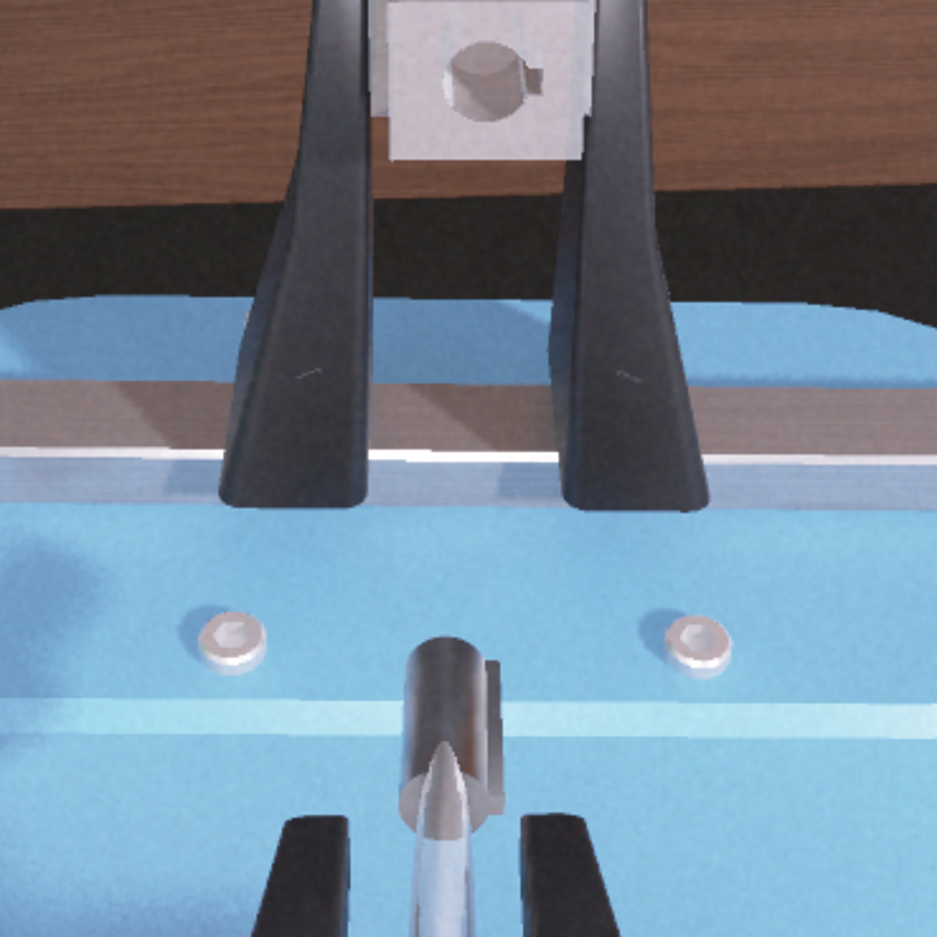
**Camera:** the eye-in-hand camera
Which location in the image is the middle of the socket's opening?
x=486, y=82
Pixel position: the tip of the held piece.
x=445, y=668
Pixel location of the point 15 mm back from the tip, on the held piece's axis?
x=443, y=872
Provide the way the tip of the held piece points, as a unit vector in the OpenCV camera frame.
[0.01, -0.38, 0.93]
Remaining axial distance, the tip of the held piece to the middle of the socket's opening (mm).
18 mm
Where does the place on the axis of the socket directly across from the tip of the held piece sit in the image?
x=498, y=218
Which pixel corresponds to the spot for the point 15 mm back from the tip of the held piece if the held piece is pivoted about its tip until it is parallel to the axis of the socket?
x=449, y=886
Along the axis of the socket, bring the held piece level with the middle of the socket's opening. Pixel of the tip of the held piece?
x=442, y=481
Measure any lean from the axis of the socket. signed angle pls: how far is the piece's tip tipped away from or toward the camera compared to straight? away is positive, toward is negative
+3.5°
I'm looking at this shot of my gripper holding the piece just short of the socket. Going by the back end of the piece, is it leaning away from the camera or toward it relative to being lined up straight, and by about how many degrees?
Toward the camera, 3.5°
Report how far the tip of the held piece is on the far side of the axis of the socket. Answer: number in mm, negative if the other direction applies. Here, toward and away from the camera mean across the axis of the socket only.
28
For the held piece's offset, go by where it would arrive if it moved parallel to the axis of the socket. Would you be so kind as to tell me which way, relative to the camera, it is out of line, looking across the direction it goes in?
Away from the camera
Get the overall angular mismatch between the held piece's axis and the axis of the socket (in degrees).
3.6°
